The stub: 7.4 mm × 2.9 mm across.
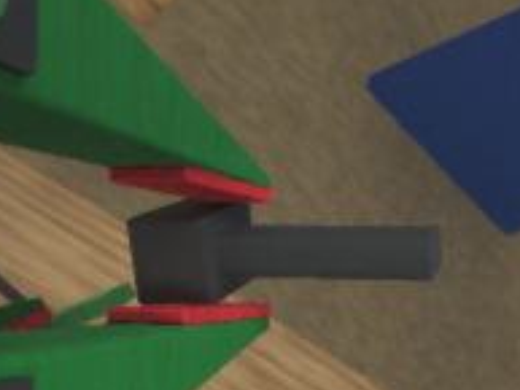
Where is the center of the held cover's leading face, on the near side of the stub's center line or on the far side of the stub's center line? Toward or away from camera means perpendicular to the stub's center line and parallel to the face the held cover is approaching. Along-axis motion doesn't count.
Far side
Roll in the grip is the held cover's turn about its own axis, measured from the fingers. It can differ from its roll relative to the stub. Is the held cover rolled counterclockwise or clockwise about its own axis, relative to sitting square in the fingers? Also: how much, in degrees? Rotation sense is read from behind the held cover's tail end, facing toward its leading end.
16 degrees counterclockwise
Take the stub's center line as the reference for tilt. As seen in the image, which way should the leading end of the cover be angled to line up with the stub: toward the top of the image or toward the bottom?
bottom
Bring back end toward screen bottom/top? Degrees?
Toward screen top, 21°
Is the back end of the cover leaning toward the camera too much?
No
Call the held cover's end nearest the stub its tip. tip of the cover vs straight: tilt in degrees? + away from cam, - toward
-3°
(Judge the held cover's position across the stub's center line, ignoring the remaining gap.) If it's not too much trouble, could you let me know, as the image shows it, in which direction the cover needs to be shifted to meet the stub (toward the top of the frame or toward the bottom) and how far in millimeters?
Toward the bottom of the frame, 4.4 mm
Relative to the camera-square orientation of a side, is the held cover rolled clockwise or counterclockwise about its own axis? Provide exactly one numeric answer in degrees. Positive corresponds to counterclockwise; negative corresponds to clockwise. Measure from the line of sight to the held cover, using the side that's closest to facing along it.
+14
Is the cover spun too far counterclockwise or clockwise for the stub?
Clockwise
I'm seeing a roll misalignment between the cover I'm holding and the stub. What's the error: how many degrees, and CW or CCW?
4° CW
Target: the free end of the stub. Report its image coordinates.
[120, 296]
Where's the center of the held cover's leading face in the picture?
[161, 250]
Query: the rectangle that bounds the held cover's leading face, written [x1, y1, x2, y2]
[124, 198, 193, 307]
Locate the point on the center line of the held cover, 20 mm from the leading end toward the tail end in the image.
[278, 251]
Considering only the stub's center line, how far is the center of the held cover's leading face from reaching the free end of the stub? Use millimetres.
9.9 mm
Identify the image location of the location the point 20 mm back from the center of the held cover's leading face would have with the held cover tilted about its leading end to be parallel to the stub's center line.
[264, 207]
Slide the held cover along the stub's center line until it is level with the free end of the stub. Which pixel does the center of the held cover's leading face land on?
[114, 269]
